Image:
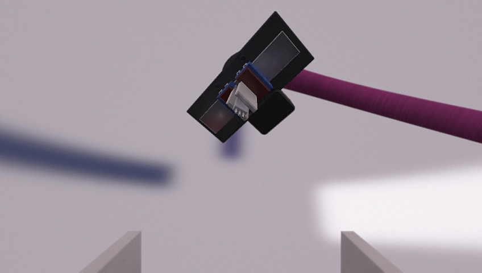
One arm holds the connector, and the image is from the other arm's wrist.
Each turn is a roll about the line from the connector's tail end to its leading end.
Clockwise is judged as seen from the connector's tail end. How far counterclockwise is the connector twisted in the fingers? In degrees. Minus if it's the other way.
-13

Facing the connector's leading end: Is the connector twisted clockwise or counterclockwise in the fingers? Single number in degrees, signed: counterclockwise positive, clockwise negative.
13

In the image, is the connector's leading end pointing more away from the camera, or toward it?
toward
